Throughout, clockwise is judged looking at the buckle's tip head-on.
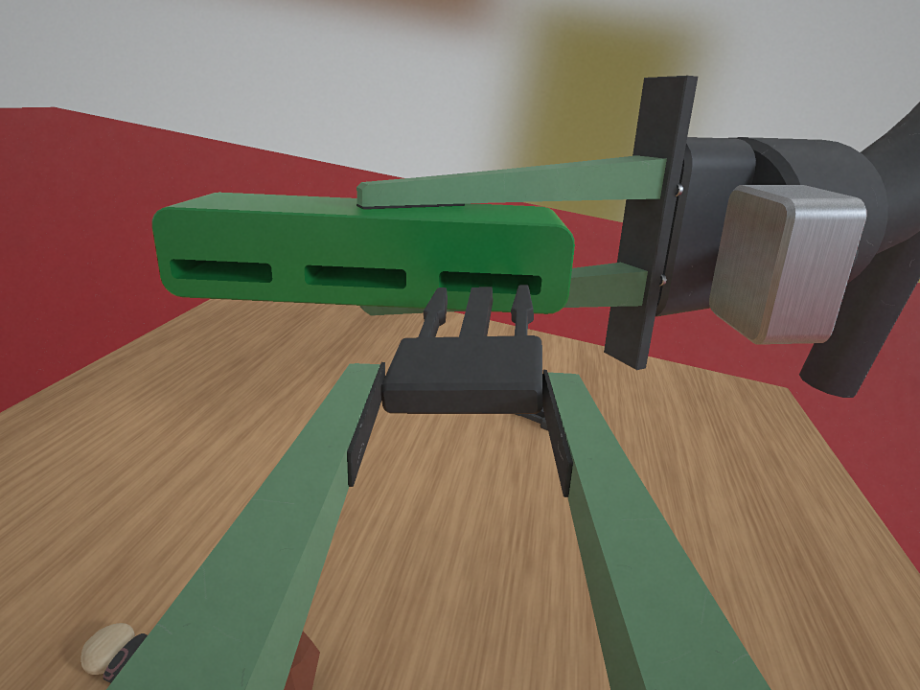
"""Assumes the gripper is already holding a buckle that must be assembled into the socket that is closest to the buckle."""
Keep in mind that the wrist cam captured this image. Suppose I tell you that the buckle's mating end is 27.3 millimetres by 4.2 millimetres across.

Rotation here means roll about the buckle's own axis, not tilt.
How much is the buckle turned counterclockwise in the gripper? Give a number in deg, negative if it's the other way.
-7
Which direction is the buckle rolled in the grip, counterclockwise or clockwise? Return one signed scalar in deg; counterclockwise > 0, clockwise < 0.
-7
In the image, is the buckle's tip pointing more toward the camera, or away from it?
Away
